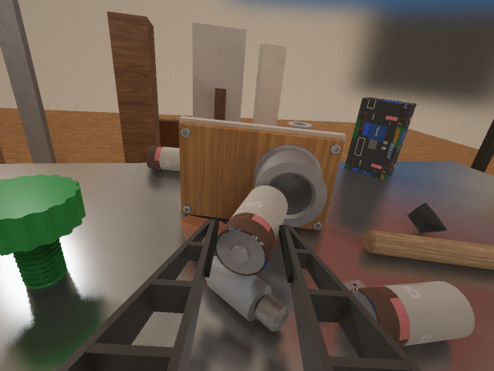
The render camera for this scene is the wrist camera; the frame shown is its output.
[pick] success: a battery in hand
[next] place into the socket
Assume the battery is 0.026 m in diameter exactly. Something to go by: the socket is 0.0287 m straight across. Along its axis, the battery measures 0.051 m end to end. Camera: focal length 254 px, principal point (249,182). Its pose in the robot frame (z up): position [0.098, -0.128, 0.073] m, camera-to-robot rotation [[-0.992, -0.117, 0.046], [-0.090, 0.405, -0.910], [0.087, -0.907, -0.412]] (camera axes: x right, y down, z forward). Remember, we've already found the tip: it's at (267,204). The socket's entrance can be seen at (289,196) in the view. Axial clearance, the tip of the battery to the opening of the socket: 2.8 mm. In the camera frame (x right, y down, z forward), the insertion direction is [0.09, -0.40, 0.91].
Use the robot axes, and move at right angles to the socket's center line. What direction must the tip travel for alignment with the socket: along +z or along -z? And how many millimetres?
5.8 mm +z
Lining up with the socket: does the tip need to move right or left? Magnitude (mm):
14.0 mm right
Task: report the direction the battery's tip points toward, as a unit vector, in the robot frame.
[-0.23, -0.97, 0.00]
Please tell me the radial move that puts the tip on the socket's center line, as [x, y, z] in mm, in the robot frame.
[-13.3, 0.0, 5.8]
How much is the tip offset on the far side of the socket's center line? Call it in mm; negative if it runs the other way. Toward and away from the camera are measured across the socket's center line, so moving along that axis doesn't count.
3.6
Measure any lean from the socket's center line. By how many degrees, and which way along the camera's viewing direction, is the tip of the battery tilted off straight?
2° away from the camera
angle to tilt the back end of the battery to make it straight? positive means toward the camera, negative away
-2°
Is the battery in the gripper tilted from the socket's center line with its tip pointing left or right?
Right
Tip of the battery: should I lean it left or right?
Left.
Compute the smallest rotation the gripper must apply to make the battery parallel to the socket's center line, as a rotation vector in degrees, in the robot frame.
[0, 0, 13]
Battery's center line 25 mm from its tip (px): (255,224)
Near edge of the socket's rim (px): (289,175)
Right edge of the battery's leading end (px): (287,205)
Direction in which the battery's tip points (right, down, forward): [0.31, -0.37, 0.88]
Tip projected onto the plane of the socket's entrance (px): (267,202)
